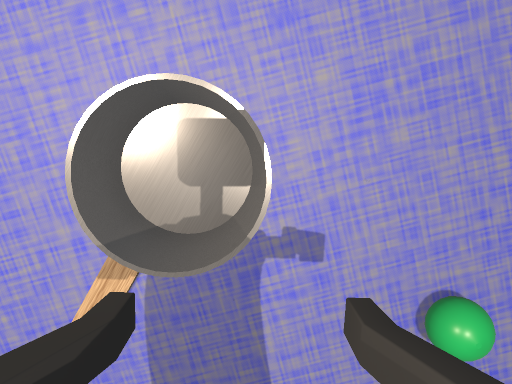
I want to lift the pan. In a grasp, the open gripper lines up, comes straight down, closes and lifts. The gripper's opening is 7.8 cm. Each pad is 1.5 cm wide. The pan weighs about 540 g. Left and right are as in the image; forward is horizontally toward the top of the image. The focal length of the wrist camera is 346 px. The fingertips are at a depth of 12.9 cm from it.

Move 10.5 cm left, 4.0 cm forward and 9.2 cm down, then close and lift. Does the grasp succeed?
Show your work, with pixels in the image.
Open fingertips: (4, 177) and (134, 181)
Their height above the table: 7.3 cm
Way in: clear.
Between the pads: nothing. They close 0.4 cm short of it.
Answer: No.

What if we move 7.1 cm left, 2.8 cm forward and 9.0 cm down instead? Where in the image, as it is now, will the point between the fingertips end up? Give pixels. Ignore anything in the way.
(127, 198)

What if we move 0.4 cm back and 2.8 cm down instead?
(242, 291)

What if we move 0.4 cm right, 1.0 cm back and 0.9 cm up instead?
(251, 351)

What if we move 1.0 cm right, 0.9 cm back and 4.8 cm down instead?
(262, 282)

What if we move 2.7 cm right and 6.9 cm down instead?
(289, 252)

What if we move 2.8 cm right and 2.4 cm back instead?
(315, 369)
